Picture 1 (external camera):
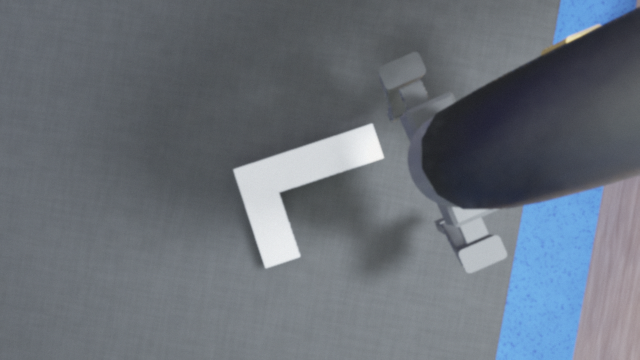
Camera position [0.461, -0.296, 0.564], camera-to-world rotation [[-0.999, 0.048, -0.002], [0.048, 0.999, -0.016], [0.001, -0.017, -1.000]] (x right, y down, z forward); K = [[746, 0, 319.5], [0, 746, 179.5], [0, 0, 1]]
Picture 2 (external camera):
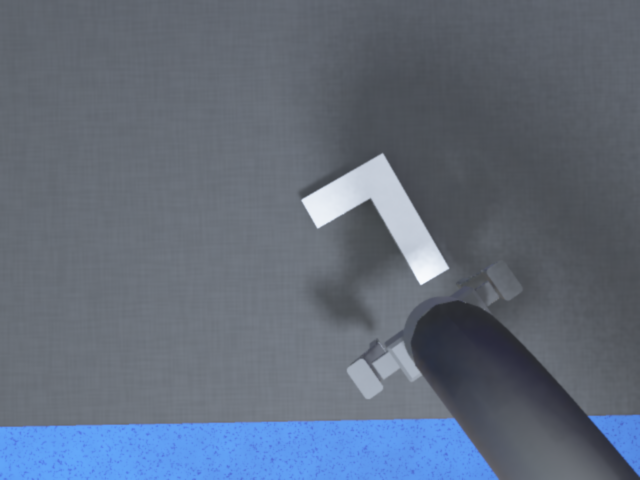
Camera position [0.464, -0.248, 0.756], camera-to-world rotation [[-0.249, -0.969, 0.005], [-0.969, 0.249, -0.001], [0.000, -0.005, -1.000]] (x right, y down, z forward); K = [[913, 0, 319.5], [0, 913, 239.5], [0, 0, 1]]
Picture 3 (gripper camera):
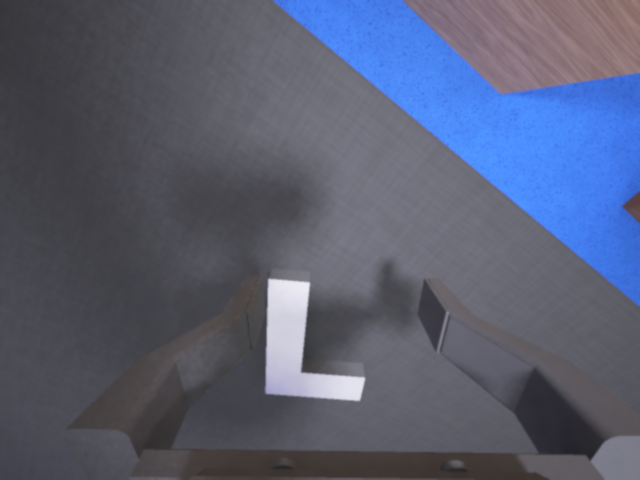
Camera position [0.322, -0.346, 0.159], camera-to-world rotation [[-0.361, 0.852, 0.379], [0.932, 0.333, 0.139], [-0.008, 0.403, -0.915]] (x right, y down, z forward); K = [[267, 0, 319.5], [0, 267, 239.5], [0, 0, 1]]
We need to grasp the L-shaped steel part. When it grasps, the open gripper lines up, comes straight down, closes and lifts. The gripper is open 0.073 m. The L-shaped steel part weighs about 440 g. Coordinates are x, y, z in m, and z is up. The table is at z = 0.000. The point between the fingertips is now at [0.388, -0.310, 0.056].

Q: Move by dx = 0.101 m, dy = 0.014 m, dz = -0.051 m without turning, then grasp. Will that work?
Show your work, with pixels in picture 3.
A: Open fingertips: [258, 361] and [350, 362]
Their height above the table: 0.005 m
Way in: a finger hits the L-shaped steel part at [351, 376].
Answer: No

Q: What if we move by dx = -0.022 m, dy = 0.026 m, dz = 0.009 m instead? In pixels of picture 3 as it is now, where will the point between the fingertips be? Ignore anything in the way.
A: [421, 287]

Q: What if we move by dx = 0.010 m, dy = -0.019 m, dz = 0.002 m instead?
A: [296, 303]

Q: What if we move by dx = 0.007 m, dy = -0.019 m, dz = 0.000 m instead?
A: [297, 295]

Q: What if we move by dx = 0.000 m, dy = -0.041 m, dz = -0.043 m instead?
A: [272, 231]
